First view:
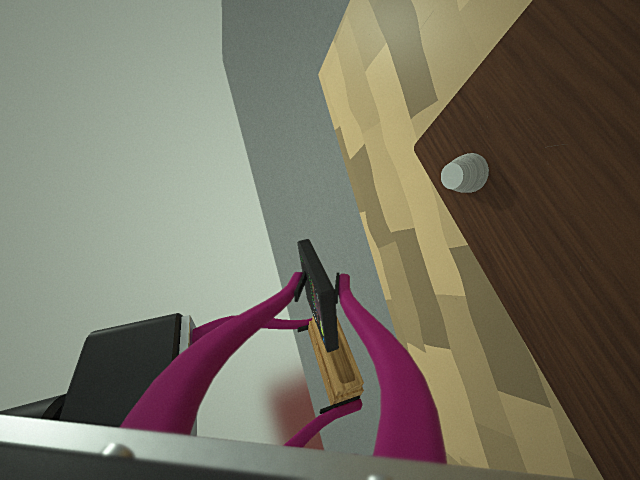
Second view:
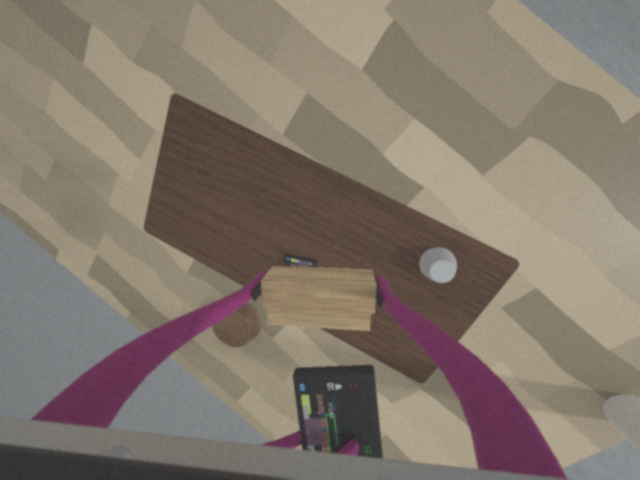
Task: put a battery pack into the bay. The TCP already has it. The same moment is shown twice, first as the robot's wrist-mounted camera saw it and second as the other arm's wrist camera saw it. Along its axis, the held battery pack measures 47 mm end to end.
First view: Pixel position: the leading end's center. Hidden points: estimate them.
(321, 321)
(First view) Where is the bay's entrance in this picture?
(336, 346)
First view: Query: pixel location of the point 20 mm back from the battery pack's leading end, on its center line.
(318, 299)
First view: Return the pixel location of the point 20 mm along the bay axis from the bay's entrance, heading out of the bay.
(340, 330)
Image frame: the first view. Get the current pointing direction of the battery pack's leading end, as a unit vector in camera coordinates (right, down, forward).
[0.08, 0.79, 0.61]
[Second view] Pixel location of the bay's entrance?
(319, 318)
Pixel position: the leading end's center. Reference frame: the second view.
(332, 368)
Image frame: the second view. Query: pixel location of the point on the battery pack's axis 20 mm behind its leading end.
(337, 406)
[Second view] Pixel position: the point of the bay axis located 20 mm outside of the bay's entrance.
(319, 352)
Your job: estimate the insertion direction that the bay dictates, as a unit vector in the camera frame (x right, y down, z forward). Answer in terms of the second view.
[0.00, -0.97, -0.25]
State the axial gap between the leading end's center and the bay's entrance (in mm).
21.3
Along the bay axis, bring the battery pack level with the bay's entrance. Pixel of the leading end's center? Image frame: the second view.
(333, 330)
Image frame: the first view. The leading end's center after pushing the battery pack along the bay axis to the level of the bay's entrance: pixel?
(318, 338)
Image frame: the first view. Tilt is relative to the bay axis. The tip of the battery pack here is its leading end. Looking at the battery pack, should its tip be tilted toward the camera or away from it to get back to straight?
away
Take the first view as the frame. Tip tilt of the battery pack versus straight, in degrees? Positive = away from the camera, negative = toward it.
-2°
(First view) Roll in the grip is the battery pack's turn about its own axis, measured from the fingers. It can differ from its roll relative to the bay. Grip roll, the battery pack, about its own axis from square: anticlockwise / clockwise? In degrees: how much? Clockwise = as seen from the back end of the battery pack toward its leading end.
24° anticlockwise
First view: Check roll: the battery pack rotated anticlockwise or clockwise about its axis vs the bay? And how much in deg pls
0°
